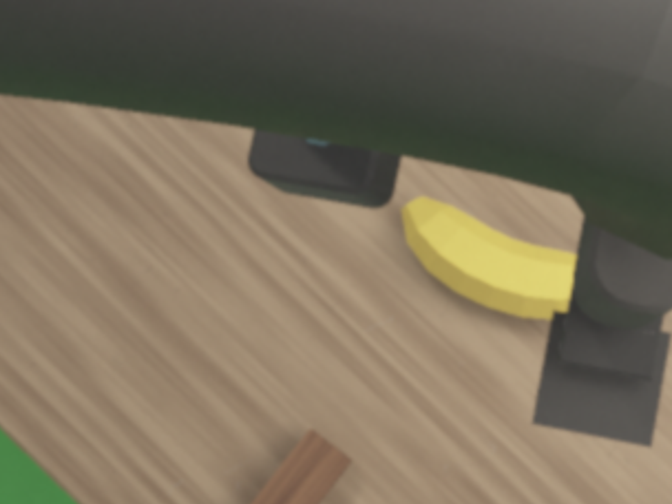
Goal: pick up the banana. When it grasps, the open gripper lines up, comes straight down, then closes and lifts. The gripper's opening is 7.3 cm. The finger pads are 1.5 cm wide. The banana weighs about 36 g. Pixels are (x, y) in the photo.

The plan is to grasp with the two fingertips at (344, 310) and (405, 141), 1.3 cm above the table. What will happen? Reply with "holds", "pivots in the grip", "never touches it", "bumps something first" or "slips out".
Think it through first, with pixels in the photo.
Way in: clear.
Between the pads: nothing. They close 0.5 cm to the side of it.
Answer: never touches it
